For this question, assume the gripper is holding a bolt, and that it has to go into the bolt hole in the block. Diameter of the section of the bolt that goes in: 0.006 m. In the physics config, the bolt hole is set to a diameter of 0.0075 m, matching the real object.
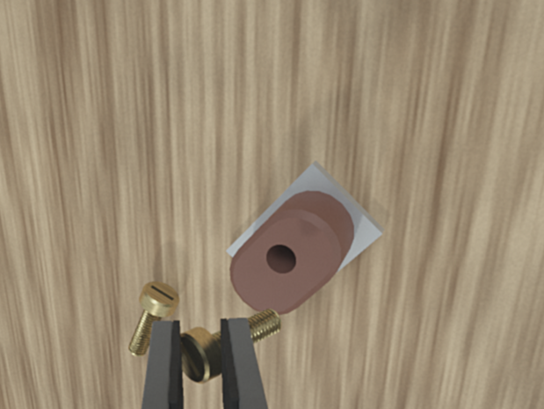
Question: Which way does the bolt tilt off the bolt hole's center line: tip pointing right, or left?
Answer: Right
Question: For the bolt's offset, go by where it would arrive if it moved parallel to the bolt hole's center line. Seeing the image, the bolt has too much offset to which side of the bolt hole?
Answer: The right
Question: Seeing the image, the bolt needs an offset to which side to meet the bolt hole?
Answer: The left
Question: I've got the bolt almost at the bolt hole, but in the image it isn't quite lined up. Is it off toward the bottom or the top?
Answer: bottom
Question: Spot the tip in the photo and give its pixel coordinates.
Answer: (273,320)
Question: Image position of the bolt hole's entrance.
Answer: (281,259)
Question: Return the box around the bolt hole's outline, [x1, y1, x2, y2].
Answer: [266, 244, 296, 273]
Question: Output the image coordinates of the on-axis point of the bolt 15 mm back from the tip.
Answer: (222,344)
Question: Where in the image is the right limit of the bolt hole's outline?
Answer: (296,261)
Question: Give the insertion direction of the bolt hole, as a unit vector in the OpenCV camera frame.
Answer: [0.39, -0.43, 0.81]
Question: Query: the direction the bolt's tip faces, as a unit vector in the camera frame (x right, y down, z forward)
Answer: [0.78, -0.33, 0.53]
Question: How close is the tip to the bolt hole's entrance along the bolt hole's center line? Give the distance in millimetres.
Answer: 14.4 mm
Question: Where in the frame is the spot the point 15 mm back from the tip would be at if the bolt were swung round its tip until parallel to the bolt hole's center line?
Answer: (251,352)
